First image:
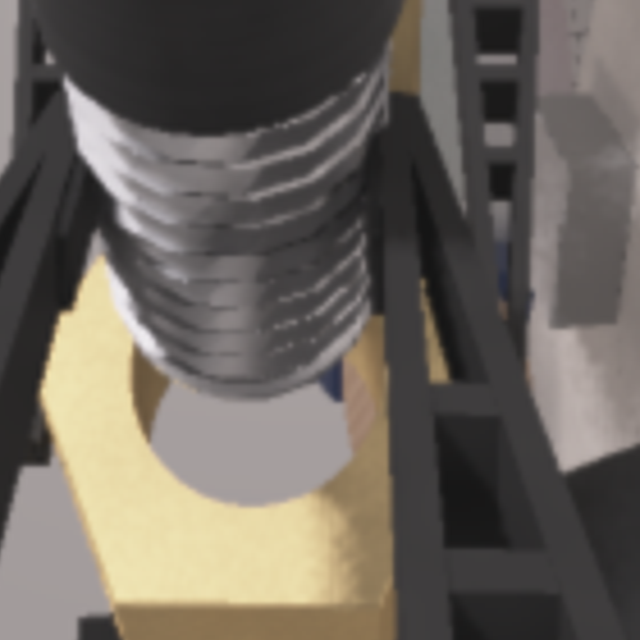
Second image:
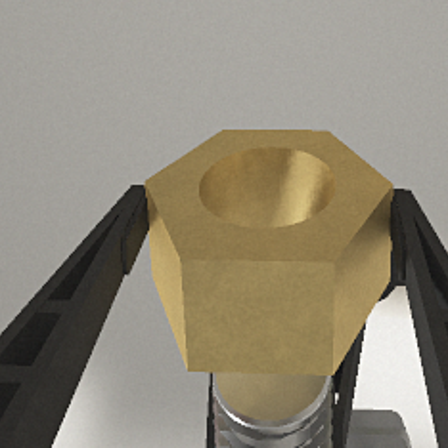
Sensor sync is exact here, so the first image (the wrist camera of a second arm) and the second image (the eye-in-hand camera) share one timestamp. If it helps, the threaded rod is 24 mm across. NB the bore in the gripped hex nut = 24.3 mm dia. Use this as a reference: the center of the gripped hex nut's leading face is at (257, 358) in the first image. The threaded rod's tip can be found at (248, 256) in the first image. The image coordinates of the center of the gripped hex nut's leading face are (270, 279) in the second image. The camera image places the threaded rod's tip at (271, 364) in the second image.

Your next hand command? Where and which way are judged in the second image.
It's lined up and straight, so slide it straight on.

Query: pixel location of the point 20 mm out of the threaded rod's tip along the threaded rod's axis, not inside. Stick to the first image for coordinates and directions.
(258, 360)

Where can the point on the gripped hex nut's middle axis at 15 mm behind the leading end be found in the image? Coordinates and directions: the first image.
(263, 424)

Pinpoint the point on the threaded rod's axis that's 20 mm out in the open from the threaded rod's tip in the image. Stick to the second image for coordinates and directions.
(270, 277)

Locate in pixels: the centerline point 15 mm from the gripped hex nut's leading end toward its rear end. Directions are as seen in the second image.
(268, 209)

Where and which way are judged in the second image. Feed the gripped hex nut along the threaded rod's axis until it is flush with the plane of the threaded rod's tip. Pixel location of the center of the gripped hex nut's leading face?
(271, 364)

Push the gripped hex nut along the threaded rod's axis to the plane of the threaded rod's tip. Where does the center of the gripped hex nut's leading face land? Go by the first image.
(248, 256)
